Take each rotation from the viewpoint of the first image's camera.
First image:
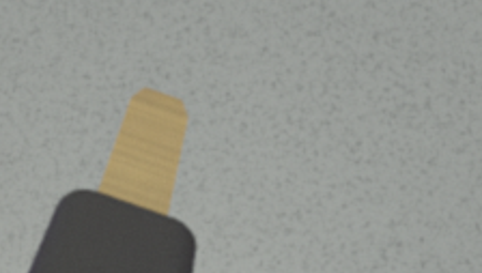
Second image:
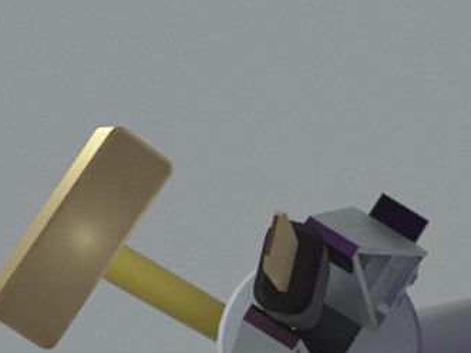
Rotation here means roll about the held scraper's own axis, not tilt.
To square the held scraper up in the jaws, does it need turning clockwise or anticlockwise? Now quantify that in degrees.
19.3° anticlockwise
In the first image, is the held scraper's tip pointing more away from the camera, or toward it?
away
